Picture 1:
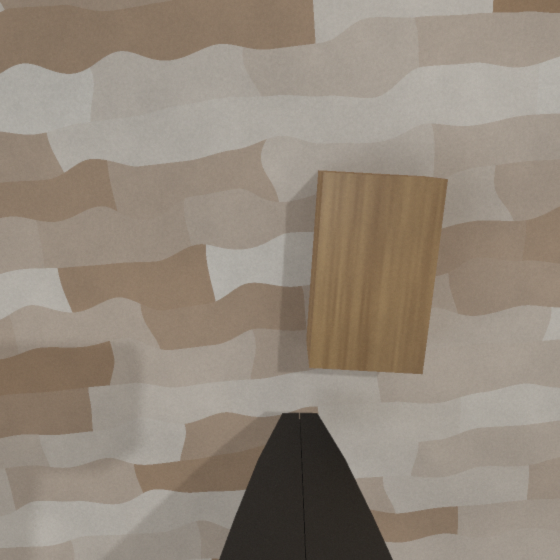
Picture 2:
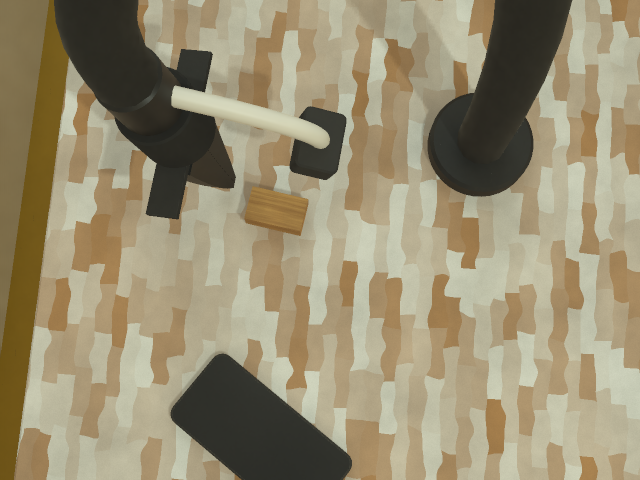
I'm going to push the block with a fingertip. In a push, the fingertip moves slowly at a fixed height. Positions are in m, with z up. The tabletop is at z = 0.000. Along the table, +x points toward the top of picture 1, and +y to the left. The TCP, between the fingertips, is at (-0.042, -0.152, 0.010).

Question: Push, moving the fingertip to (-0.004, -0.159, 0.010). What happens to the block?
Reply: It slides, and turns clockwise by about 10° (seen from above).

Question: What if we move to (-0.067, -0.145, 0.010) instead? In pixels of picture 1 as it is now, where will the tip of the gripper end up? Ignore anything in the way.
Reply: (277, 502)
